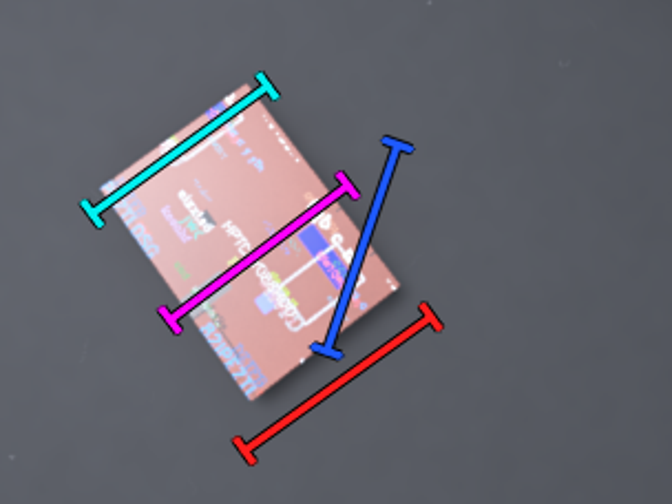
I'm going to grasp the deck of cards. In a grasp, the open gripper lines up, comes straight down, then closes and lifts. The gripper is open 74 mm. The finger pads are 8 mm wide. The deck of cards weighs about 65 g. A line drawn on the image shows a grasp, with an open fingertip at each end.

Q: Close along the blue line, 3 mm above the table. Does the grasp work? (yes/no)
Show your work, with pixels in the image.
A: Open fingertips: (326, 351) and (397, 144)
Way in: a finger hits the deck of cards at (316, 349).
Answer: no
